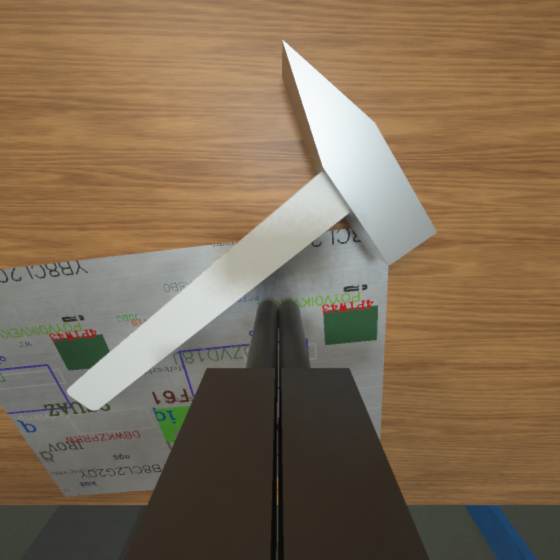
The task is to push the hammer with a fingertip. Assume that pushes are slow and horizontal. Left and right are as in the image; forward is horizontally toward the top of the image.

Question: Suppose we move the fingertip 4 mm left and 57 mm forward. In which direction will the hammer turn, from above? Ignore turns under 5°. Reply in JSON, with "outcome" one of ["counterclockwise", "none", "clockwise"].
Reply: {"outcome": "clockwise"}

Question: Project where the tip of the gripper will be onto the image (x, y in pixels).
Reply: (271, 218)

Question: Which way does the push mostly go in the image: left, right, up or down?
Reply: up

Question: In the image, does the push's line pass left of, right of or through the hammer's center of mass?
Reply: Left of it
